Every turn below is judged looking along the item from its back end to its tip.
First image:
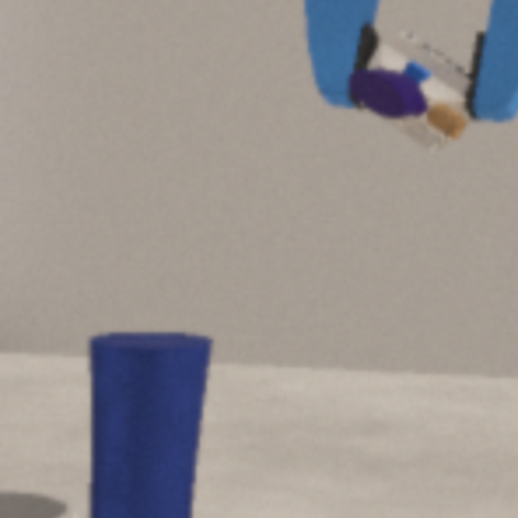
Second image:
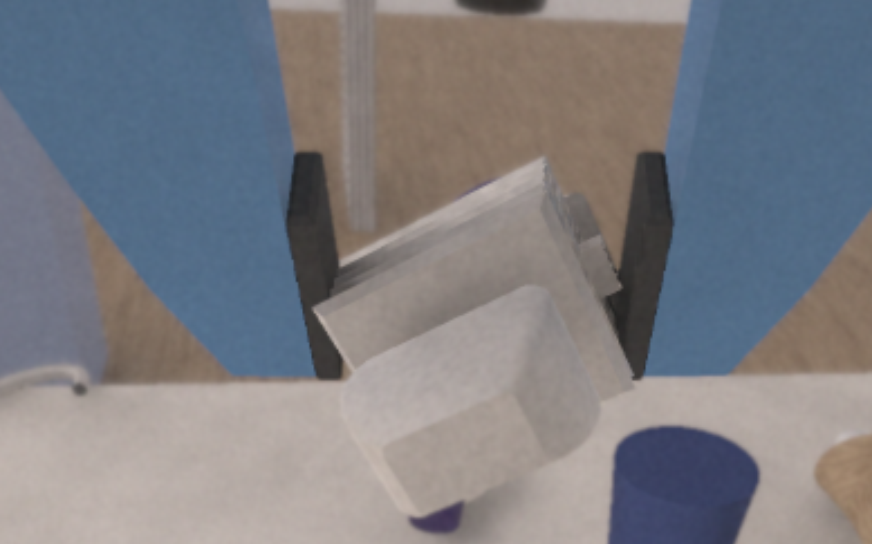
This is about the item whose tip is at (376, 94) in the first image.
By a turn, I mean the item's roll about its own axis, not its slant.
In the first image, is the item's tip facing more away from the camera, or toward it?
toward
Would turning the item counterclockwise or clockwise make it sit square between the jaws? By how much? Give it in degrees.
clockwise, 27.0°
